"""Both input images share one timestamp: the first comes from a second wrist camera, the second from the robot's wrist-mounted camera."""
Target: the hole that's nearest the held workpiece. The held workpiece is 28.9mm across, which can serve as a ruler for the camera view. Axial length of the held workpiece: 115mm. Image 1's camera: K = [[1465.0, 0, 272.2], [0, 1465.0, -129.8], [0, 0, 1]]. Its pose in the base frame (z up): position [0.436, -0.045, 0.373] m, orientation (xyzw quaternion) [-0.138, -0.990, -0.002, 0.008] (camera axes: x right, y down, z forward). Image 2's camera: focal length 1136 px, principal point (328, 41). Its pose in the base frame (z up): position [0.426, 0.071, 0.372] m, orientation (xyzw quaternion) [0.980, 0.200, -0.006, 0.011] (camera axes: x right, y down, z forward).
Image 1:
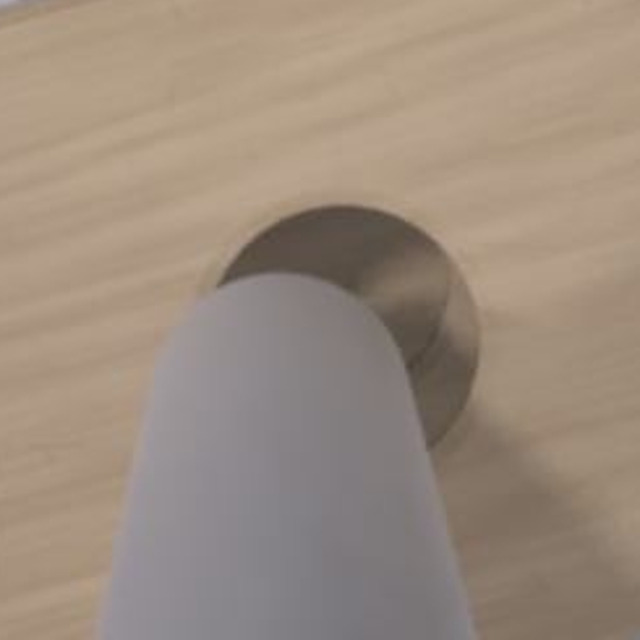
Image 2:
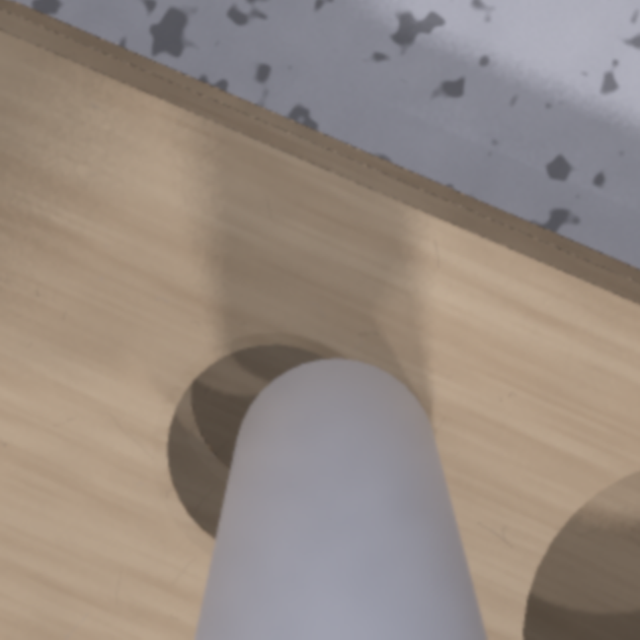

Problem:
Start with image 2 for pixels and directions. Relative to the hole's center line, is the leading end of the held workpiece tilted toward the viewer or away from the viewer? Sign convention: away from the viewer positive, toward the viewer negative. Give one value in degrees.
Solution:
0.2

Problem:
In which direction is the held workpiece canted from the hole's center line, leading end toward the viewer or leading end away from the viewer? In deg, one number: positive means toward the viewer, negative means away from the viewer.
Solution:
-0.2

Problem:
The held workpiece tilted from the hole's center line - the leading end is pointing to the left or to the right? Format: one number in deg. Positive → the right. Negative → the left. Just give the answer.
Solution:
-1.1

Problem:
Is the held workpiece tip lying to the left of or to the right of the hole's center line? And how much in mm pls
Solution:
Right, 9 mm

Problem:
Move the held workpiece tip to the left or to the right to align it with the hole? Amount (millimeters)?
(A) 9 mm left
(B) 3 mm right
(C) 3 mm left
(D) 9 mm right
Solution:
A
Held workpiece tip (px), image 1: (279, 402)
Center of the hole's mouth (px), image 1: (342, 345)
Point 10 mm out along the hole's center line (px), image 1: (349, 376)
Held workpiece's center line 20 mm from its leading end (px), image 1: (281, 480)
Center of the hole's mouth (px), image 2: (273, 453)
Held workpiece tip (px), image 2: (336, 459)
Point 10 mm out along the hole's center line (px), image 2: (268, 481)
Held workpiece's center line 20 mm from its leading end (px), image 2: (337, 520)
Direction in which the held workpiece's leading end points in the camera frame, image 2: [0.00, -0.02, 1.00]
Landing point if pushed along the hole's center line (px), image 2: (336, 454)
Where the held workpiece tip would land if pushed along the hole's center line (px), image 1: (279, 396)
